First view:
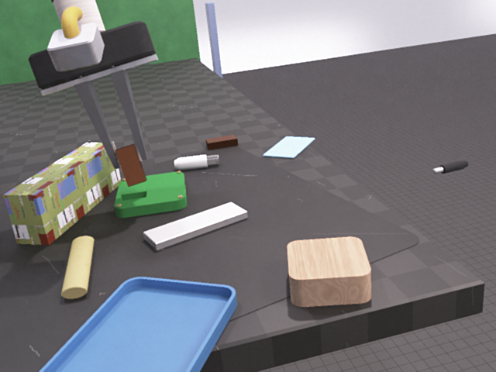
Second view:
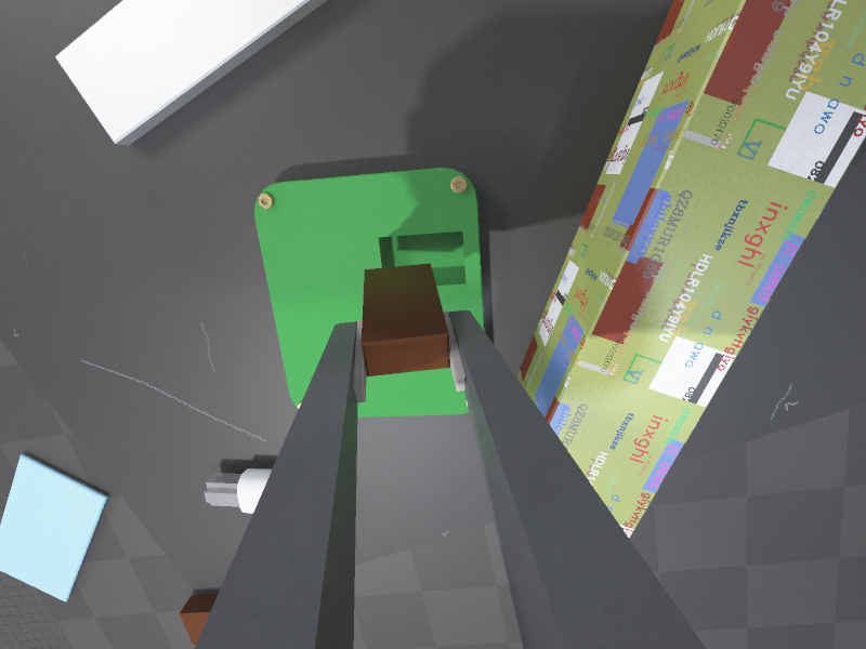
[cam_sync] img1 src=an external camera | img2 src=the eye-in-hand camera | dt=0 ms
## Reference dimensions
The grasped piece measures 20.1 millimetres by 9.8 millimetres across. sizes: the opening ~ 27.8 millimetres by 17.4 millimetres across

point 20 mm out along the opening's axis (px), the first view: [130, 178]

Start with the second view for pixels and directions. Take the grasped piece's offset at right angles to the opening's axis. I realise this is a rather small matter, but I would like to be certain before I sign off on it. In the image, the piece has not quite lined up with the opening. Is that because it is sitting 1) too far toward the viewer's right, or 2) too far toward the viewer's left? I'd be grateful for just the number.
2

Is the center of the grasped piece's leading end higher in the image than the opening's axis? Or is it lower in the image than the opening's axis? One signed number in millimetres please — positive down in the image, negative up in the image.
+3.9
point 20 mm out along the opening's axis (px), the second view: [414, 273]

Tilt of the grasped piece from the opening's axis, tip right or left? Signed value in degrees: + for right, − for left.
-11.3

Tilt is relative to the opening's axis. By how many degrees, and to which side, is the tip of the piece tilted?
11.3° to the left
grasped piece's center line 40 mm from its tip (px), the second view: [406, 353]

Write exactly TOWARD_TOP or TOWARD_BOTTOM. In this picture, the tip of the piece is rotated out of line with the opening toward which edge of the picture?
TOWARD_TOP
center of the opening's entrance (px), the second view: [422, 260]
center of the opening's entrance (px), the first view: [133, 195]
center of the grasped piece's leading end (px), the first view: [137, 183]
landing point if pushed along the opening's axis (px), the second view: [404, 272]
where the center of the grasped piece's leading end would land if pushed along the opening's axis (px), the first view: [139, 193]
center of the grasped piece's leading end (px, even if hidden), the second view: [399, 279]

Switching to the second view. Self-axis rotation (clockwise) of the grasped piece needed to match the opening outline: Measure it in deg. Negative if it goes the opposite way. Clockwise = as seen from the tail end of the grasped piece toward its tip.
-1.4
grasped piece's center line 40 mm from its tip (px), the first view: [125, 147]
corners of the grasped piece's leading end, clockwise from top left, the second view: [366, 270], [428, 264], [430, 289], [370, 295]
